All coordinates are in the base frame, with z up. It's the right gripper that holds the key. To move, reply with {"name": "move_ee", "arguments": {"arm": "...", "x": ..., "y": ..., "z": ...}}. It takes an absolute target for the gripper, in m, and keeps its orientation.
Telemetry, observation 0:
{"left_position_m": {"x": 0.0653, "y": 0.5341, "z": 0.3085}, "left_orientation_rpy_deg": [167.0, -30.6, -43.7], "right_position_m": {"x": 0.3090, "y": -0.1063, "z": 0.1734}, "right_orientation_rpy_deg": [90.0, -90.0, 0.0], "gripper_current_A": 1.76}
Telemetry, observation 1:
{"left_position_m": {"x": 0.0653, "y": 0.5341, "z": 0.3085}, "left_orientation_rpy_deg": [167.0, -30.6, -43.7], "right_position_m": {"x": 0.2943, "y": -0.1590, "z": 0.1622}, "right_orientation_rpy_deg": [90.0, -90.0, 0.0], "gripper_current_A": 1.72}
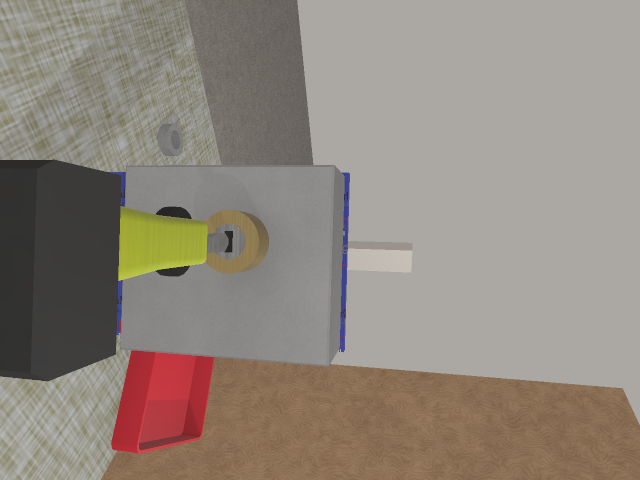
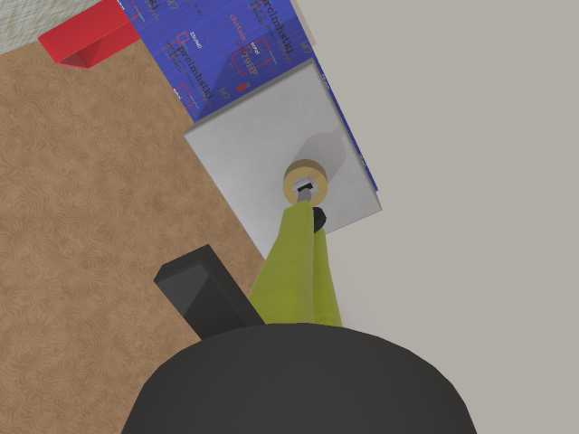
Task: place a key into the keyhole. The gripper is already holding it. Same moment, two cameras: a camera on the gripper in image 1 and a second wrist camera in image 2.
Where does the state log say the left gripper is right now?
{"x": 0.0653, "y": 0.5341, "z": 0.3085}
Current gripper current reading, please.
1.72 A
